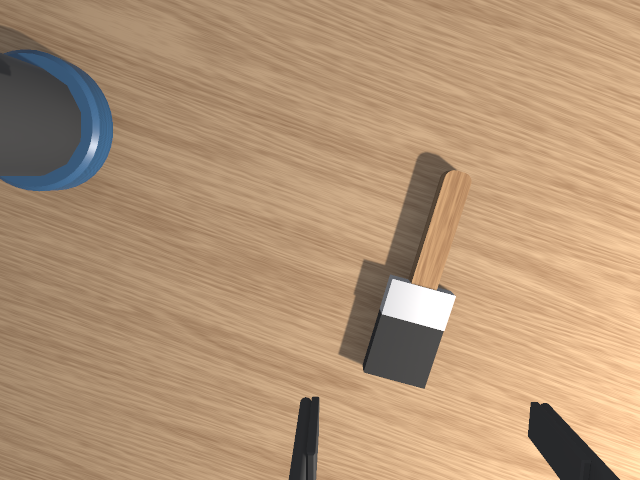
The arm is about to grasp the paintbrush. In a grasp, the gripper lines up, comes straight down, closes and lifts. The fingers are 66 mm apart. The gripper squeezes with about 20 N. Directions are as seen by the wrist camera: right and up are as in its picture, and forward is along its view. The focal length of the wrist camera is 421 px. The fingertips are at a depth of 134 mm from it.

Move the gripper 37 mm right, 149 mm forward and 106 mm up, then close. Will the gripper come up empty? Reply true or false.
true

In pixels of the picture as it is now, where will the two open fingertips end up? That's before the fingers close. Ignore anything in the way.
[374, 164] and [473, 165]

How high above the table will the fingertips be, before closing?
5 mm

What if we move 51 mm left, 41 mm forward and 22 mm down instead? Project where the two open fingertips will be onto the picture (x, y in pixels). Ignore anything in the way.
[197, 425] and [355, 429]

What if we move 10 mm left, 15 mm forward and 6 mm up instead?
[292, 379] and [479, 384]

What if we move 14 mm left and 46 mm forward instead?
[286, 369] and [441, 372]

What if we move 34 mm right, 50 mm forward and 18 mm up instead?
[396, 324] and [548, 327]

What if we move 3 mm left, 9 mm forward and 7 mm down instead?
[310, 422] and [506, 427]

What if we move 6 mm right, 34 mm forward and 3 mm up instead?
[335, 370] and [501, 374]
